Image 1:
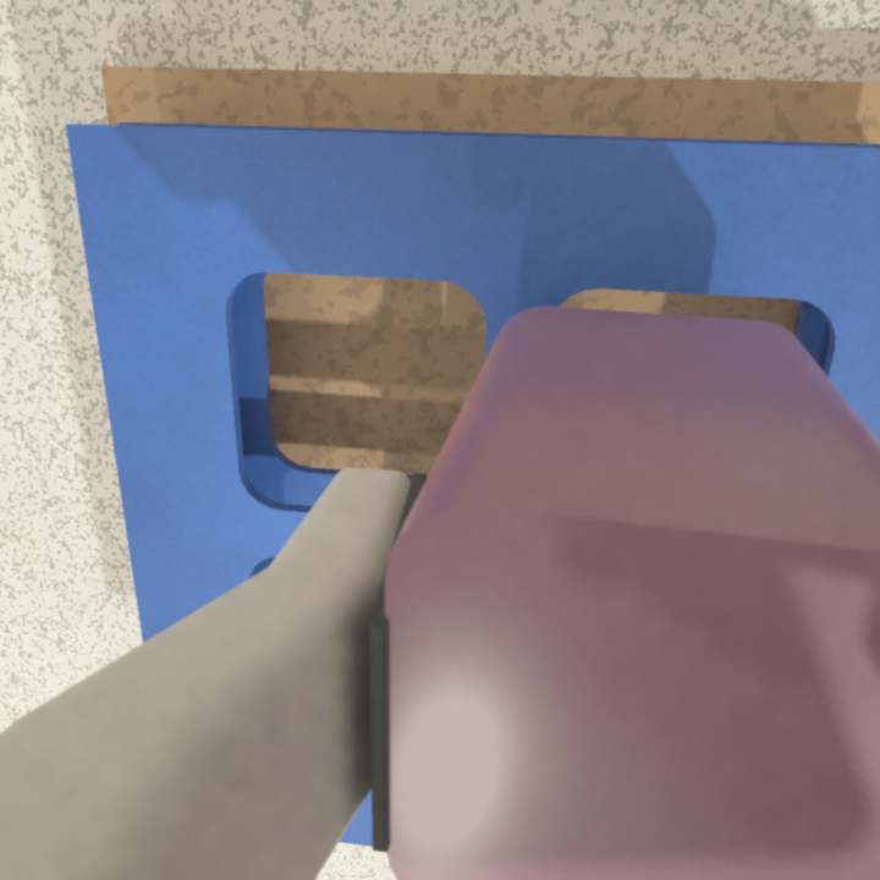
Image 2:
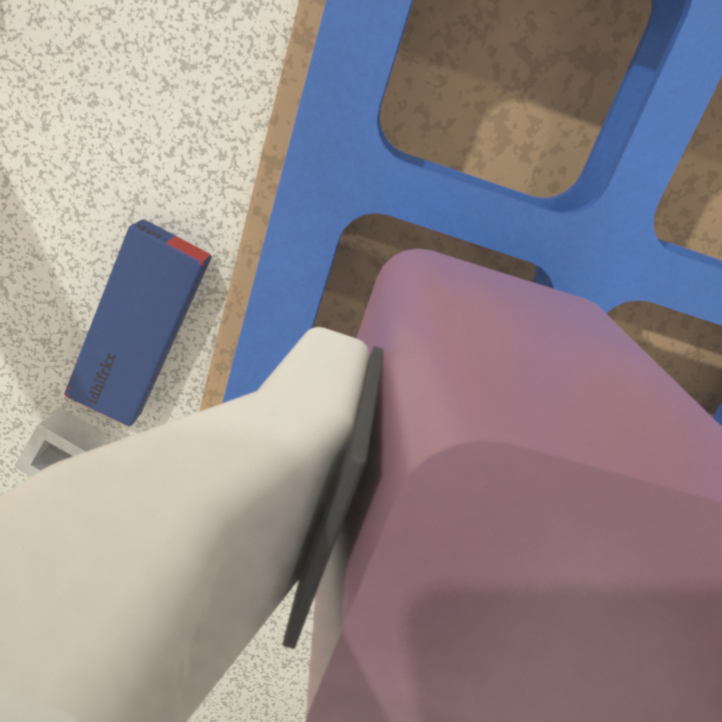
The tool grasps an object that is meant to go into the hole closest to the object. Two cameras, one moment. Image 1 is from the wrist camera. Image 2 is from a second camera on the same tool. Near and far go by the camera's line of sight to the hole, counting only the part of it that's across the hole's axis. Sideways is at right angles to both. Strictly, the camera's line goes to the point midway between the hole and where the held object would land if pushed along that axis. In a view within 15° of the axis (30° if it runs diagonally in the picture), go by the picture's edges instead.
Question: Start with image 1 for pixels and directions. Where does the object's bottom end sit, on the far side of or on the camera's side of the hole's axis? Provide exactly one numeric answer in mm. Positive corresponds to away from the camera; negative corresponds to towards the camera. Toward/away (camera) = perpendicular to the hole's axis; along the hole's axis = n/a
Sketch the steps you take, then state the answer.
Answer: Image 1: leading end at (633, 455), hole at (675, 426)
Image 2: leading end at (464, 383), hole at (420, 340)
Let g be the gap along the axis, d the offset away from image 1's camera, and s the offset to the right in image 1
s ≈ -7.0 mm
In image 1 it looks 1.9 mm out along the axis: 0.39 g + 0.92 d + 0.06 s = 1.9
In image 2 it looks 8.0 mm out along the axis: 0.37 g - 0.93 d - 0.02 s = 8.0
Solving: g = 13.4 mm, d = -3.1 mm
Final answer: -3.1
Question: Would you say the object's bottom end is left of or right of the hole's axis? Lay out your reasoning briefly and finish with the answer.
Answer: Leading end at (633, 455), hole at (675, 426)
Gap along the axis ≈ 13.4 mm
Pushed straight in, it lands at (625, 421)
Its miss has a component of 46.4 px left
Scale that way ≈ 6.63 px/mm
Offset = 46.4 / 6.63 = 7.0 mm
Final answer: left
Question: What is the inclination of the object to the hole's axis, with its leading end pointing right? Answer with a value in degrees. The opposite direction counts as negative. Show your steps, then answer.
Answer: Leading end at (633, 455)
50 mm back along its center line: (647, 693)
If it were straight, that would be at (688, 697)
The difference has a component of 38.0 px left
At about 12.18 px/mm, that's 38.0 / 12.18 = 3.1 mm
Its tail end leans asin(3.1 / 50) = 4° that way, so its leading end points right
Final answer: +4
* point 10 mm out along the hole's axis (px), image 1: (685, 452)
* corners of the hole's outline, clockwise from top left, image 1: (551, 286), (845, 301), (788, 553), (531, 531)
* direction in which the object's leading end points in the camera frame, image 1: [0.20, -0.38, 0.90]
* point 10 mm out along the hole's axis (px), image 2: (422, 361)
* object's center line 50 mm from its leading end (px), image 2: (536, 595)
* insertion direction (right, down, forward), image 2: [0.06, -0.39, 0.92]
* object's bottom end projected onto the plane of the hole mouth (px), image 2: (457, 353)
